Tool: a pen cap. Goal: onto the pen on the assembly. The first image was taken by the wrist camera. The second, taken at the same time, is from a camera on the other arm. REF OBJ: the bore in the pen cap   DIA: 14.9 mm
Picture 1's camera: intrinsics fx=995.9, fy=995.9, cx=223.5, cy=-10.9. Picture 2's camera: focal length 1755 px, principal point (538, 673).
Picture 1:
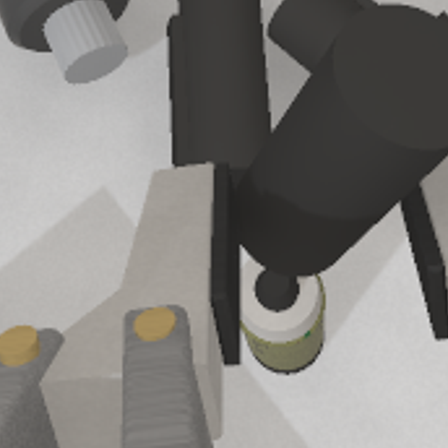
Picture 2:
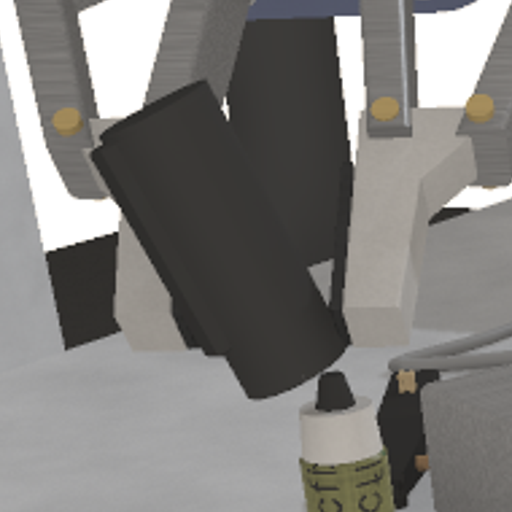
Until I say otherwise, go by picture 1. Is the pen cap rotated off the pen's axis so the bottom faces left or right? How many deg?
left, 18.6°

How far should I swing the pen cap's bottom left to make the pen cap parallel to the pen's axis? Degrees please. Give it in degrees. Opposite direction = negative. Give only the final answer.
-18.6

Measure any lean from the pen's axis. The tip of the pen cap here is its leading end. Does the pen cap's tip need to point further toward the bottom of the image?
No

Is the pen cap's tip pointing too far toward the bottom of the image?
Yes

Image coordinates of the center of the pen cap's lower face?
(290, 216)

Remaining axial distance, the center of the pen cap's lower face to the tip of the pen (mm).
3.1 mm

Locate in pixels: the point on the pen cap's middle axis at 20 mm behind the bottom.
(336, 162)

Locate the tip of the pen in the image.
(275, 282)

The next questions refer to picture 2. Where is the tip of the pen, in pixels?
(331, 374)

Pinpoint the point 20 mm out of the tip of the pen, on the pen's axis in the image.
(313, 251)

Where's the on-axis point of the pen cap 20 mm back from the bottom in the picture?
(235, 257)

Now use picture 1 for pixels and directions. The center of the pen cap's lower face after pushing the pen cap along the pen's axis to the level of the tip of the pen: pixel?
(291, 221)

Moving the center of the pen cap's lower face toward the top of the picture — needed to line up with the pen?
no

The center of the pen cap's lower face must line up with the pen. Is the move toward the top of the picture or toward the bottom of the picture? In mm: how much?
down, 8.7 mm

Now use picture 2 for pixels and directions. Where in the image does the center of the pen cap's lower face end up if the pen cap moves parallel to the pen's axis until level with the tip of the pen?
(300, 390)

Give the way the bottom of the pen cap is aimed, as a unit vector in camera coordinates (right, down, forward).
[0.42, 0.79, 0.44]

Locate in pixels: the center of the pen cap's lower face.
(298, 370)

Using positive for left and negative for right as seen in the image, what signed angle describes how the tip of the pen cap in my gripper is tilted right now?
-20.0°
